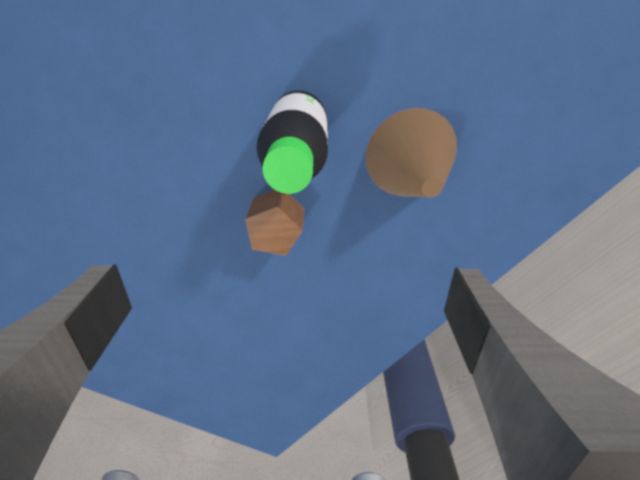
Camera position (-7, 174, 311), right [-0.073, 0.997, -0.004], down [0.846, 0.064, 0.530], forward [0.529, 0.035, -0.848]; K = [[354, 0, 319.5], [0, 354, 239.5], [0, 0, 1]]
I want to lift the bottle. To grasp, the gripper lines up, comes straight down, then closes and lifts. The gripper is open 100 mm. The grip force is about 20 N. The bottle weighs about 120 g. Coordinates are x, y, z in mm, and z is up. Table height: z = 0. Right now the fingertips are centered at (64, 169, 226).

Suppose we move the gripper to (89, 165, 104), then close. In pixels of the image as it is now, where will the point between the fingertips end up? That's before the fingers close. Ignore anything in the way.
(296, 194)

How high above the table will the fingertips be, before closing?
104 mm

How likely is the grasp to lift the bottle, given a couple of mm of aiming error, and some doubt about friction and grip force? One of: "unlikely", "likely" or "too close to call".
unlikely

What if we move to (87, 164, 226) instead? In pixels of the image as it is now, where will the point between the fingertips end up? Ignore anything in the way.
(270, 339)

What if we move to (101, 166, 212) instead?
(281, 335)

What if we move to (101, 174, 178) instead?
(303, 283)

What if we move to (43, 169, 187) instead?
(297, 176)
